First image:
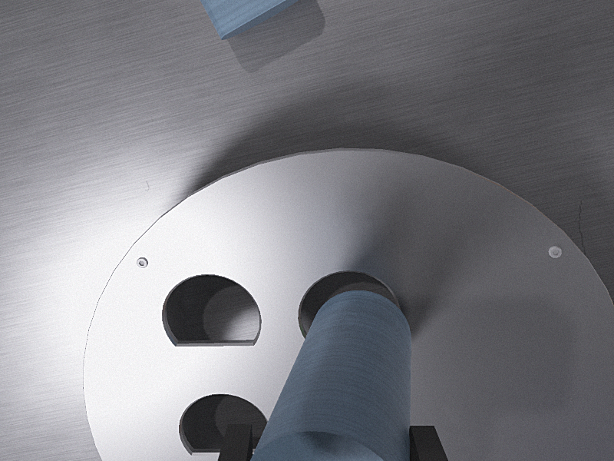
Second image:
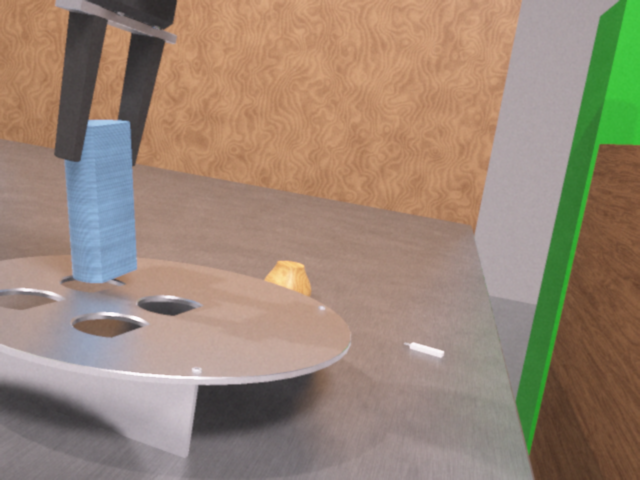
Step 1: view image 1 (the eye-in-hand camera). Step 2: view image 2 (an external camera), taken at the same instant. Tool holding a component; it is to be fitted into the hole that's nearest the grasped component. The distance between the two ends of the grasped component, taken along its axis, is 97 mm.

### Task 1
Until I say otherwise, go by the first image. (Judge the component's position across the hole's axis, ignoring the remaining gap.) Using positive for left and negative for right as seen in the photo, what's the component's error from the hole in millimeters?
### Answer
-4 mm
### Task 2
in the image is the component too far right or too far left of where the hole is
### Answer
too far right
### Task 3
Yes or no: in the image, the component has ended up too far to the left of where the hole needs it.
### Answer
No
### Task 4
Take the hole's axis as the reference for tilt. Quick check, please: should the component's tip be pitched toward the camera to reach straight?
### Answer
Yes
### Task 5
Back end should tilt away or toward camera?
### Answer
away
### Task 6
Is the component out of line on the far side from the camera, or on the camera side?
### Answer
On the far side from the camera, 5 mm.
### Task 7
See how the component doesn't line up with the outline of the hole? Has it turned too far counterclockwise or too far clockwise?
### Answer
clockwise
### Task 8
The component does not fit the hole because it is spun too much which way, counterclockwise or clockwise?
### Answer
clockwise
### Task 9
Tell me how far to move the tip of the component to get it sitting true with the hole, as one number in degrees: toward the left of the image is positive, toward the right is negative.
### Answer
8°
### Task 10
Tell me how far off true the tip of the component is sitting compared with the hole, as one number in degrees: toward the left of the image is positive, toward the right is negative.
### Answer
-8°
